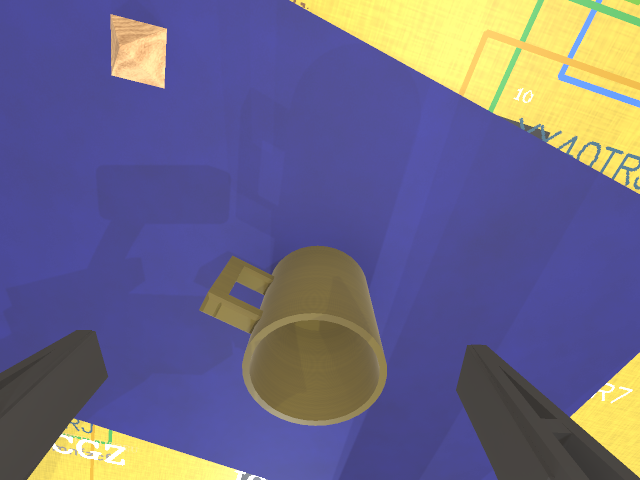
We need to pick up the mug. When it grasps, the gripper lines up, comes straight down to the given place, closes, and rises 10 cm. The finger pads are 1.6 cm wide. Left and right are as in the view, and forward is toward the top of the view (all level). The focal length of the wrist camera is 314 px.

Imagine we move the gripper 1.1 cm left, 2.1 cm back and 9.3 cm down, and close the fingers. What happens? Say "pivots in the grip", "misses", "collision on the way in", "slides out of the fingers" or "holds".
holds
